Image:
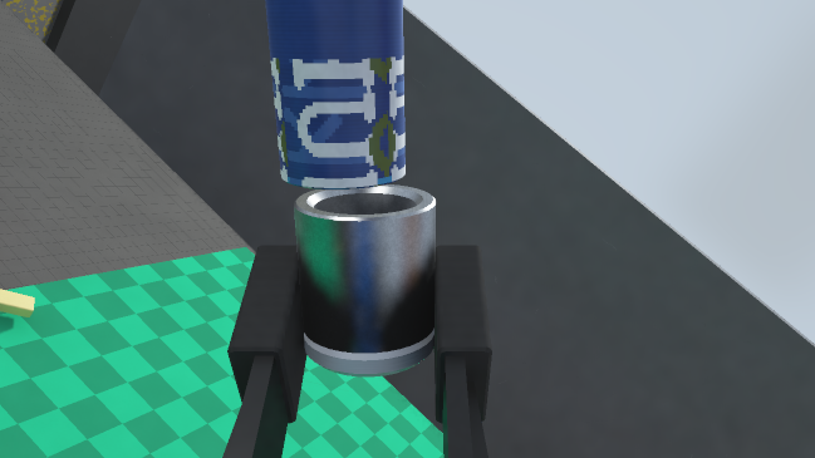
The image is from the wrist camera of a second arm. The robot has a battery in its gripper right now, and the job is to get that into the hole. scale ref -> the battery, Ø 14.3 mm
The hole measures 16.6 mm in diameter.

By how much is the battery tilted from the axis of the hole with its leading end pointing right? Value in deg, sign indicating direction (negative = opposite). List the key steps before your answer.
Leading end at (344, 177)
10 mm back along its center line: (339, 86)
If it were straight, that would be at (339, 86)
The difference has a component of 0.6 px left
At about 9.13 px/mm, that's 0.6 / 9.13 = 0.1 mm
Its tail end leans asin(0.1 / 10) = 1° that way, so its leading end points right
Answer: 1
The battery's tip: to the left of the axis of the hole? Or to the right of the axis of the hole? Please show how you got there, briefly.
Leading end at (344, 177), hole at (365, 199)
Gap along the axis ≈ 9.9 mm
Pushed straight in, it lands at (347, 258)
Its miss has a component of 19.4 px left
Scale that way ≈ 7.08 px/mm
Offset = 19.4 / 7.08 = 2.7 mm
Answer: Left
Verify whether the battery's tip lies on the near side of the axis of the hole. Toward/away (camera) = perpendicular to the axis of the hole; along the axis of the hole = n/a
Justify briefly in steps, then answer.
Leading end at (344, 177), hole at (365, 199)
Gap along the axis ≈ 9.9 mm
Pushed straight in, it lands at (347, 258)
Its miss has a component of 57.4 px to the near side
Scale that way ≈ 1.99 px/mm
Offset = 57.4 / 1.99 = 28.8 mm
Answer: Yes
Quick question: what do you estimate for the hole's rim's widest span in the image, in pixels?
103 px
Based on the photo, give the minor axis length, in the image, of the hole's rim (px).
25 px
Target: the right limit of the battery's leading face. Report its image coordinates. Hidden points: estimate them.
(405, 175)
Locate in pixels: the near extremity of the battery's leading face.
(343, 191)
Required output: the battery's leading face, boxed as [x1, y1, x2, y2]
[281, 164, 405, 191]
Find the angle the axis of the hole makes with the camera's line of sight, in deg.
76°
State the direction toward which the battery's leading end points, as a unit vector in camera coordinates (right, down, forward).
[0.01, 0.92, 0.40]
